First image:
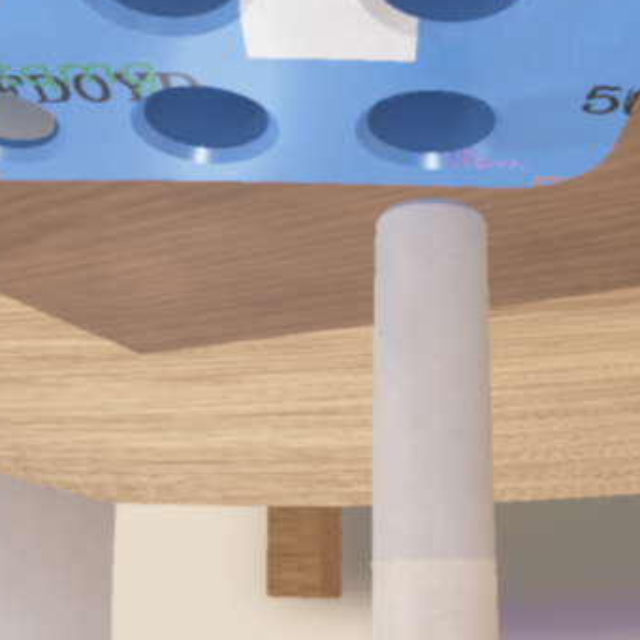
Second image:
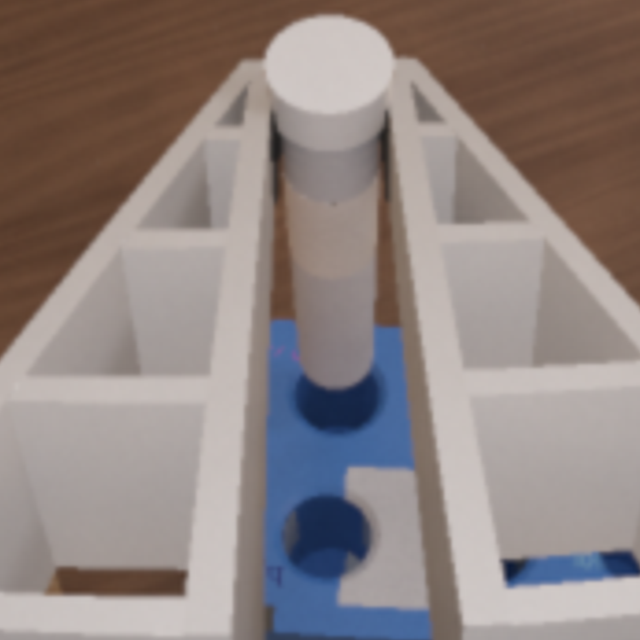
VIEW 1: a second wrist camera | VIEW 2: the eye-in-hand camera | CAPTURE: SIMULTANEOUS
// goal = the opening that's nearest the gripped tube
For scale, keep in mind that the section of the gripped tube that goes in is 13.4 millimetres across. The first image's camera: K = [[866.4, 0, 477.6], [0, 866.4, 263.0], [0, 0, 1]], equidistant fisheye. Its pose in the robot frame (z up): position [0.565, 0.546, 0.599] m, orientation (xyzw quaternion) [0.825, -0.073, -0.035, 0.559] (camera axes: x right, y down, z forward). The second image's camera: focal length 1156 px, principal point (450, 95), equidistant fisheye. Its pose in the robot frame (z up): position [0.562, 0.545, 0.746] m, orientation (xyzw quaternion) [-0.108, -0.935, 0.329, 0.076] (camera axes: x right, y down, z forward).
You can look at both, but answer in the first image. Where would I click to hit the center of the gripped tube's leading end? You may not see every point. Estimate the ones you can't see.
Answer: (431, 219)
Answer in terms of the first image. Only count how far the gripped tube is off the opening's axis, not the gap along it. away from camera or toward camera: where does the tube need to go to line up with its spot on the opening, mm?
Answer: toward camera, 1.7 mm
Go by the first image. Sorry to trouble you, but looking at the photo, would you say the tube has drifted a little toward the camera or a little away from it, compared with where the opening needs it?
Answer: away
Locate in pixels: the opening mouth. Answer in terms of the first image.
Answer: (431, 132)
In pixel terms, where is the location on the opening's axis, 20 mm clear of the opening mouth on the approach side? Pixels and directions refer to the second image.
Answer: (335, 345)
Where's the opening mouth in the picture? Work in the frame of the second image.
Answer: (336, 391)
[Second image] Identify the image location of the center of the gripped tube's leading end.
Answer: (336, 357)
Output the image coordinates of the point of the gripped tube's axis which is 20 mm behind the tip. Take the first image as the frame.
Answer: (431, 378)
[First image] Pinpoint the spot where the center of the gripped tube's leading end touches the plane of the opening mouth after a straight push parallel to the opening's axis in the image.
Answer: (431, 138)
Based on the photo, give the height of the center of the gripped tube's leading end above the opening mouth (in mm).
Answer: 11.4
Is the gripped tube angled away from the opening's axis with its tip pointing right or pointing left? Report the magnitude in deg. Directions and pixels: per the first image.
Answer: 0°
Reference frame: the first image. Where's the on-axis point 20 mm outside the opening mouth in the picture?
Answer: (431, 280)
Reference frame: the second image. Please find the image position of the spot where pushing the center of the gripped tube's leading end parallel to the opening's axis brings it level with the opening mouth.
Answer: (337, 383)
